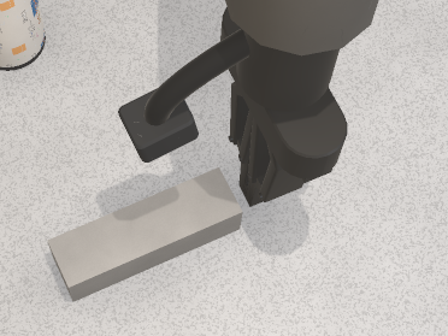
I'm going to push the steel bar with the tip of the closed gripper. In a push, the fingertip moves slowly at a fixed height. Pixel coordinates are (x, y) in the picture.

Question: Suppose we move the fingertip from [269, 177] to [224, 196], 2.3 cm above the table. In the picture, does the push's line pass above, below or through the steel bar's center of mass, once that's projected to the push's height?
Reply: Through it

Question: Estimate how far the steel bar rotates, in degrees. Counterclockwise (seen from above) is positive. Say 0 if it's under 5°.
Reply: 0
